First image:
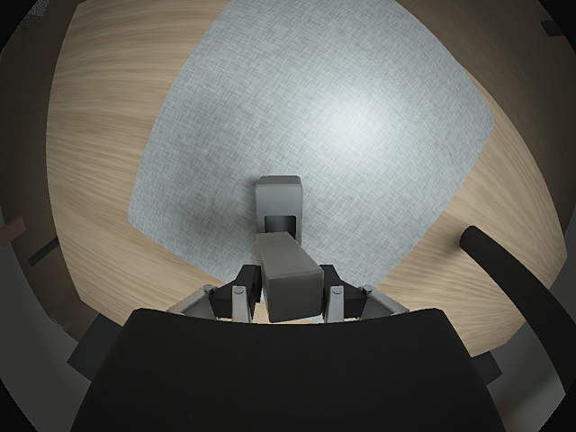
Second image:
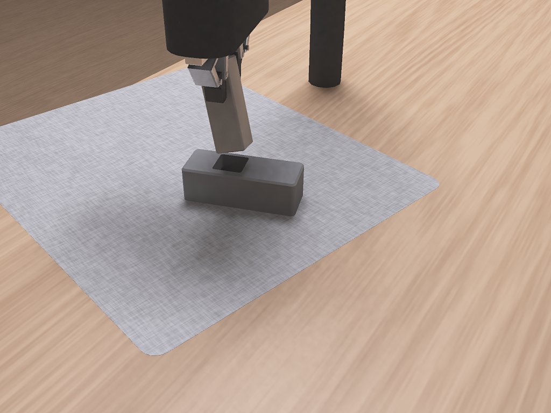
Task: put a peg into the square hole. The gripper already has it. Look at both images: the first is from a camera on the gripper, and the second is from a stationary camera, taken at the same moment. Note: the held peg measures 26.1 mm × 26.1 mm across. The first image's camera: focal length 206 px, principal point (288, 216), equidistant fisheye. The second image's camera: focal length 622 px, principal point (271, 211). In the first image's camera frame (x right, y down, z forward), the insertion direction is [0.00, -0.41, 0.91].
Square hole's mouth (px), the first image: (280, 229)
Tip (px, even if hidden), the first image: (272, 248)
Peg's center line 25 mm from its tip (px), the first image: (277, 259)
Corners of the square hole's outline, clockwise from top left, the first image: (264, 215), (296, 215), (295, 243), (265, 243)
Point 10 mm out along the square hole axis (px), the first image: (279, 235)
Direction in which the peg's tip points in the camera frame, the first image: [-0.21, -0.16, 0.96]
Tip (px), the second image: (235, 148)
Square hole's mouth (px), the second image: (230, 163)
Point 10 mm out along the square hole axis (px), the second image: (230, 153)
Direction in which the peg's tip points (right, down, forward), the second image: [0.18, 0.93, 0.33]
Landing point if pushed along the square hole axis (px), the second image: (235, 167)
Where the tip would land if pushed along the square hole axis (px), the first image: (273, 236)
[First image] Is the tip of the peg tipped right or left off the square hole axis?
Left
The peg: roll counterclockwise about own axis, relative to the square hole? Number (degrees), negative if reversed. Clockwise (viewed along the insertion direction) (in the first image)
0
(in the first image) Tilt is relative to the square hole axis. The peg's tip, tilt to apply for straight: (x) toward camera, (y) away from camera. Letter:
x
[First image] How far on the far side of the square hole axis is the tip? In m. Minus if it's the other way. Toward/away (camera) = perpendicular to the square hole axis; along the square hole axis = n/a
+0.007
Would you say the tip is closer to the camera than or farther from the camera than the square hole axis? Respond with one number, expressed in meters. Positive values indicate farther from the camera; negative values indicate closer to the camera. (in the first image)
+0.007
